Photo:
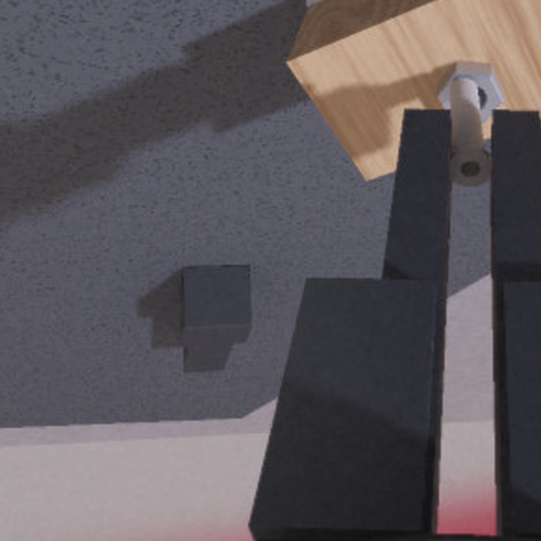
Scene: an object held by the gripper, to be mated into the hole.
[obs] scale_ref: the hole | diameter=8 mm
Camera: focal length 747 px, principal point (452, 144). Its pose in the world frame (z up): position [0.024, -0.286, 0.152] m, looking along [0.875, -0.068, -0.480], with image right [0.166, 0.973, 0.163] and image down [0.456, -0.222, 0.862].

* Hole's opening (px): (470, 99)
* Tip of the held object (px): (463, 90)
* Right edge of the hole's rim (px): (486, 99)
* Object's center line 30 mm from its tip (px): (469, 160)
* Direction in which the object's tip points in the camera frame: [-0.03, -0.55, 0.84]
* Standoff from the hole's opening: 3.6 mm
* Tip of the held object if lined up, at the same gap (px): (470, 107)
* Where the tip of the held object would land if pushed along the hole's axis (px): (463, 82)
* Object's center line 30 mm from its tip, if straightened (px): (461, 166)
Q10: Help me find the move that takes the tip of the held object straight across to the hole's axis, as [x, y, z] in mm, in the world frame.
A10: [4.6, 0.6, 2.3]
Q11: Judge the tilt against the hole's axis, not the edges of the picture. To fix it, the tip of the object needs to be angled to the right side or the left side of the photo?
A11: It needs to be angled to the right side.
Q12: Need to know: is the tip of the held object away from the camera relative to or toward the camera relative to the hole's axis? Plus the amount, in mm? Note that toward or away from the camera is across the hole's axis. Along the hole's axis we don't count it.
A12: Toward, 4.9 mm
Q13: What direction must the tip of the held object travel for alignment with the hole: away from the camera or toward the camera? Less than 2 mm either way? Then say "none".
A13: Away
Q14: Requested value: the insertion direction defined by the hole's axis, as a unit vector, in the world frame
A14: [0.44, 0.10, -0.89]
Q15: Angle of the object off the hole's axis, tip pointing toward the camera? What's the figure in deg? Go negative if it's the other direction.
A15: -3
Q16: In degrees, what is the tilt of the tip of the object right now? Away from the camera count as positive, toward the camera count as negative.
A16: +3°
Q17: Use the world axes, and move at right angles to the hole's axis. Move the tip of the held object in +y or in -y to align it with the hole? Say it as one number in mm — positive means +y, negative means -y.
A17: 0.6
